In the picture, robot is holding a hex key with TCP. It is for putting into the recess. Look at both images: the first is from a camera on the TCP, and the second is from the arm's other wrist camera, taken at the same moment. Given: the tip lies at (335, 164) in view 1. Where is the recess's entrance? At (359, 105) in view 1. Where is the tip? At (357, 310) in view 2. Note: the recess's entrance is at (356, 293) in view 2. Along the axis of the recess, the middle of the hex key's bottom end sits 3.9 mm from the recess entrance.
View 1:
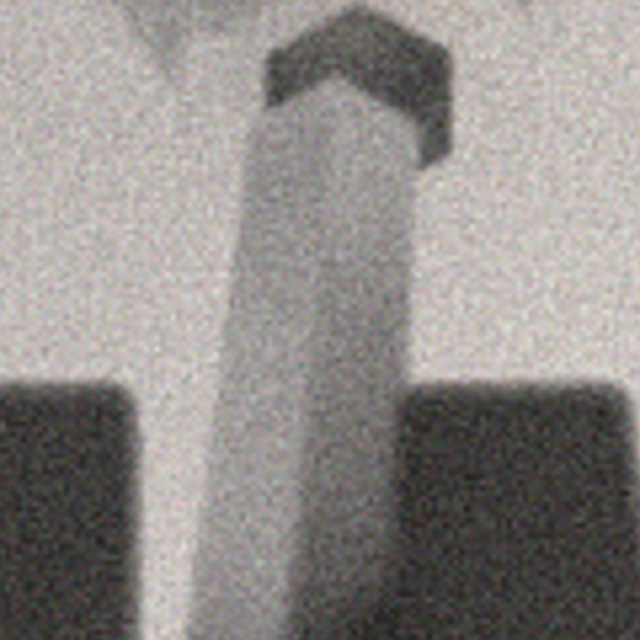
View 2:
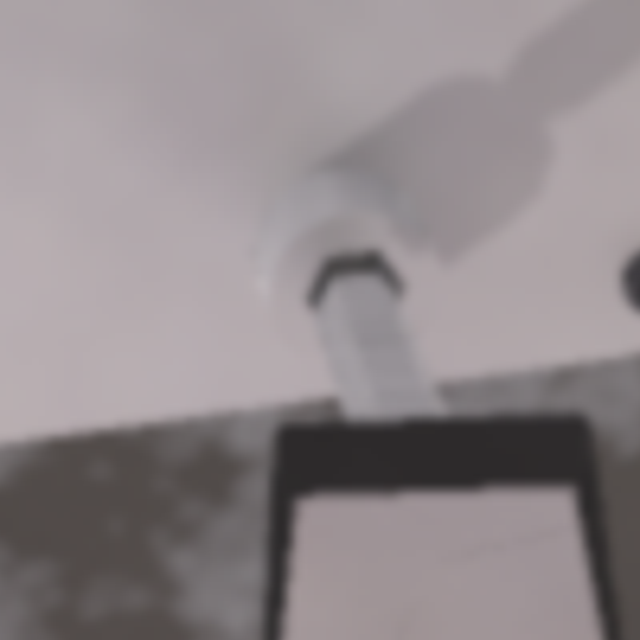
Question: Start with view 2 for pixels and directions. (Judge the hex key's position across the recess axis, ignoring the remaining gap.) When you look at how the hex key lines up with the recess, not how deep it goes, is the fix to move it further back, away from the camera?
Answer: Yes

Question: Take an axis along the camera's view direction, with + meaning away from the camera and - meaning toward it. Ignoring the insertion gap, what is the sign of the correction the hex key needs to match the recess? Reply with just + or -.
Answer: +

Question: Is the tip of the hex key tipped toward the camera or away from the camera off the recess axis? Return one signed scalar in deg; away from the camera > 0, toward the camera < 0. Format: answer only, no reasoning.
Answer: 4

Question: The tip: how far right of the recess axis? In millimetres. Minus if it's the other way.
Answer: 0
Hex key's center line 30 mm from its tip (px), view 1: (298, 577)
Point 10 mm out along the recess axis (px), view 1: (373, 220)
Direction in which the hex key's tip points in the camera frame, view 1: [0.06, -0.38, 0.92]
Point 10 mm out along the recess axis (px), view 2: (382, 370)
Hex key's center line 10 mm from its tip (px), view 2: (383, 380)
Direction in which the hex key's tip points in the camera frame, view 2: [-0.15, -0.45, 0.88]
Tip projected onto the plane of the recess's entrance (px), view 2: (347, 281)
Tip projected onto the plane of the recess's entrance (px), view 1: (330, 121)
